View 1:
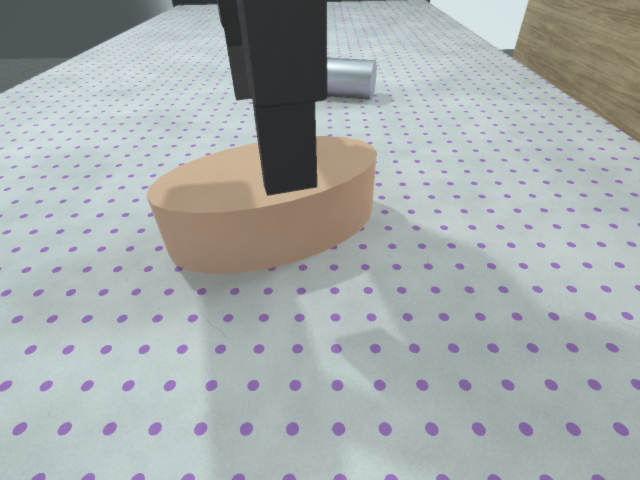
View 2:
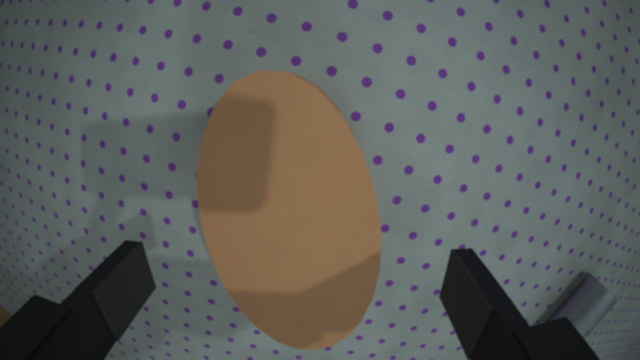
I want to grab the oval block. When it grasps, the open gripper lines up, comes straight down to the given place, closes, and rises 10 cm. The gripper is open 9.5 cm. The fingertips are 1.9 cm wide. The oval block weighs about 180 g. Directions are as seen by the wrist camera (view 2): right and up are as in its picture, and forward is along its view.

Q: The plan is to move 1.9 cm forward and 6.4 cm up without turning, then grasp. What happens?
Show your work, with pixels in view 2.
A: Open fingertips: (177, 88) and (424, 85)
Their height above the table: 1.5 cm
Way in: clear.
The fingers overlap it by 2.1 cm from their tips.
They meet a corner or a slope.
That's too steep for friction to hold.
Answer: It slips out as the fingers close.
